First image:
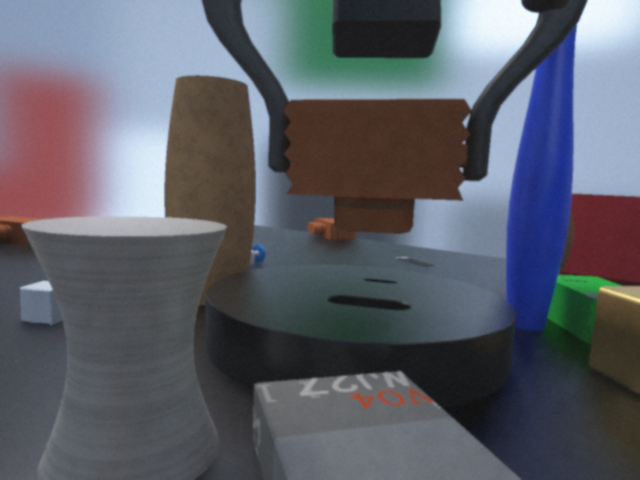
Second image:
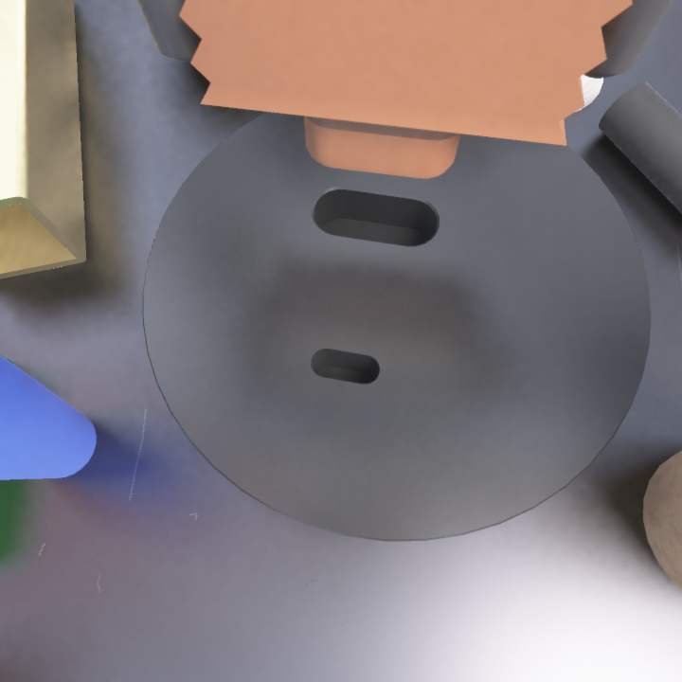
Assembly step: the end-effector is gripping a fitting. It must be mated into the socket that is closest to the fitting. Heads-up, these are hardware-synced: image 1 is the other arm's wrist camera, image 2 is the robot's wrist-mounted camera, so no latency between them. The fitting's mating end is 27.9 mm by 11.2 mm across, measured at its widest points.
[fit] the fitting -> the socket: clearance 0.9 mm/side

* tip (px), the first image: (372, 228)
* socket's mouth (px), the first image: (368, 302)
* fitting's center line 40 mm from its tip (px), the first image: (376, 110)
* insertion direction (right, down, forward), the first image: [-0.05, 0.99, 0.14]
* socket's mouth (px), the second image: (375, 215)
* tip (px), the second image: (379, 153)
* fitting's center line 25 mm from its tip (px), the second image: (392, 13)
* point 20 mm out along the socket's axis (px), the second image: (378, 158)
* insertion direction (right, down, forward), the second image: [0.03, 0.35, 0.94]
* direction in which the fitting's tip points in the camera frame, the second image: [-0.01, 0.51, 0.86]
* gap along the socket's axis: 25.9 mm
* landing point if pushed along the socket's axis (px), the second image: (374, 229)
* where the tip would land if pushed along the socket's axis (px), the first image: (368, 299)
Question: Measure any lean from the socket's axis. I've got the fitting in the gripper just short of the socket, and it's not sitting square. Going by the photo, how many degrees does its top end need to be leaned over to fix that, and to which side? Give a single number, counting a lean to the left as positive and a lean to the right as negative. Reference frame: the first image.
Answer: -1.7°
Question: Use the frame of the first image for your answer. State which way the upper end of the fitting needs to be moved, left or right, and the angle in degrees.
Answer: Right, 1.7 degrees
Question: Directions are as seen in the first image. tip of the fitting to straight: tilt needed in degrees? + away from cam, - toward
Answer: -10.4°
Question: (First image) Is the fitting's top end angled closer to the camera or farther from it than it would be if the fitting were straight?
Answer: It's angled closer to the camera.
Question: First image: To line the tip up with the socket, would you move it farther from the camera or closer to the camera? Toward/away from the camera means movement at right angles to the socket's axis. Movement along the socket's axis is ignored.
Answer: closer
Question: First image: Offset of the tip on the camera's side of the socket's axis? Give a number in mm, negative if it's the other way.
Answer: -3.8
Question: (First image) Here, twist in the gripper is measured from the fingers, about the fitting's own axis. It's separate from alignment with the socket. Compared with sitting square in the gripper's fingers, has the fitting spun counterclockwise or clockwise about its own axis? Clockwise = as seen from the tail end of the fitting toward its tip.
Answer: clockwise
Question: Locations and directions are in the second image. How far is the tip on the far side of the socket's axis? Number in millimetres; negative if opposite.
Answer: -3.8
